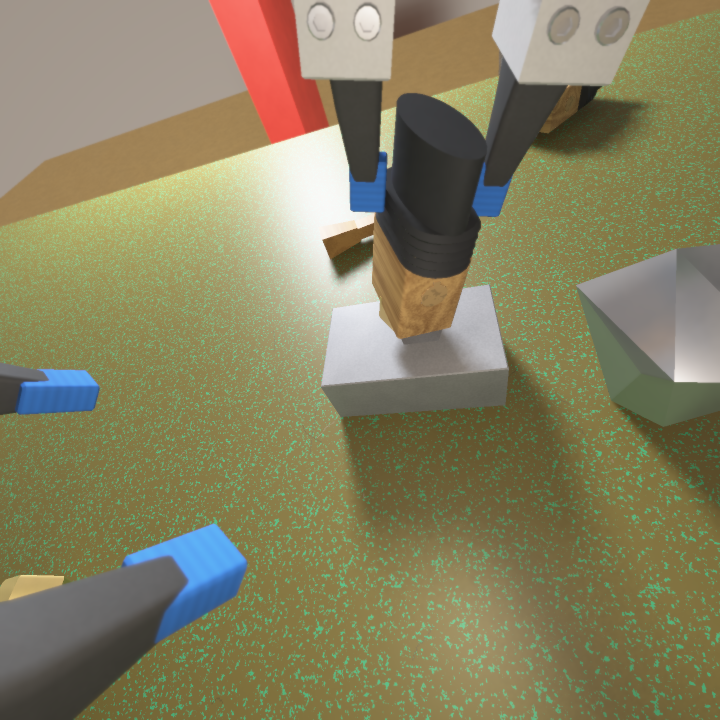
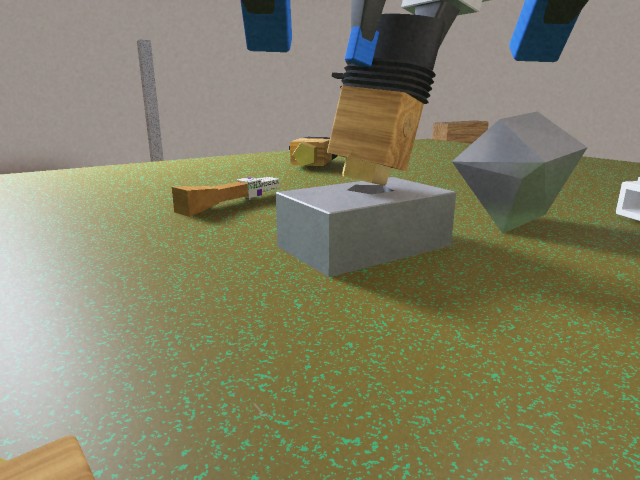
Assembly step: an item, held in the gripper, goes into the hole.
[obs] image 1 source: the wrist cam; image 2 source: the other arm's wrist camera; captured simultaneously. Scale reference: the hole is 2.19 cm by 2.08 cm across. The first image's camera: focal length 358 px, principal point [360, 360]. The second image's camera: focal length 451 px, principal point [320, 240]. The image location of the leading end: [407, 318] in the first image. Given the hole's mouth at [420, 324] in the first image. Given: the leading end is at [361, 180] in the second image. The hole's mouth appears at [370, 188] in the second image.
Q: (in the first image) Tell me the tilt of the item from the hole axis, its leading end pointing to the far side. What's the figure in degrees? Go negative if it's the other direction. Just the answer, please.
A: +2
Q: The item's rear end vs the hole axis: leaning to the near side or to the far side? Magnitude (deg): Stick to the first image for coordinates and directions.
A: 2° to the near side
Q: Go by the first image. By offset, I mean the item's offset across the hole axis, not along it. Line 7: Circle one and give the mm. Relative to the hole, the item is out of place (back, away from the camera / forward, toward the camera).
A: Back, away from the camera, 1.0 mm
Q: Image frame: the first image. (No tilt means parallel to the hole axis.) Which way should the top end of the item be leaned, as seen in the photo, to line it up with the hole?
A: Left
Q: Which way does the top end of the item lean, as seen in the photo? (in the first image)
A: Right
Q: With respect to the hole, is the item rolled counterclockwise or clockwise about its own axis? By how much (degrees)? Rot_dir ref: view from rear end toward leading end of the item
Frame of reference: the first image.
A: 20° counterclockwise
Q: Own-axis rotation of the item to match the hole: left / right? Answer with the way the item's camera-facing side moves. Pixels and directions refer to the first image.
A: left
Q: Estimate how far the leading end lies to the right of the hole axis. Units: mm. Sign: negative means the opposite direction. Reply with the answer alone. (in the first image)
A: -4.5
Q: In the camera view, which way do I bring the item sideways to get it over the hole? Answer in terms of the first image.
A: To the right
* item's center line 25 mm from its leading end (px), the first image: [414, 268]
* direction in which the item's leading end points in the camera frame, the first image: [0.00, 0.59, 0.81]
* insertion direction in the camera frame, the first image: [0.27, 0.58, 0.77]
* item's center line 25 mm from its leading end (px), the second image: [375, 125]
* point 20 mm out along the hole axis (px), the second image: [371, 144]
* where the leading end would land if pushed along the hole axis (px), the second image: [361, 189]
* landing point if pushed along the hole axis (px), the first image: [408, 325]
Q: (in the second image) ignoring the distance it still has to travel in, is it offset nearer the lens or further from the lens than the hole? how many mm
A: nearer the lens, 2.6 mm
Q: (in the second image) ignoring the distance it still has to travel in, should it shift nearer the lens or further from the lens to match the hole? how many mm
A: further from the lens, 2.6 mm
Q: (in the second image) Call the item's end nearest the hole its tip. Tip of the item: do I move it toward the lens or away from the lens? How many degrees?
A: Away from the lens, 10°
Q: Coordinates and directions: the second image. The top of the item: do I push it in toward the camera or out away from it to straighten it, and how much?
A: In toward the camera, 10 degrees
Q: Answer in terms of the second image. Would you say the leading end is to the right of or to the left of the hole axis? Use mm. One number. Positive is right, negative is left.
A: -3.8
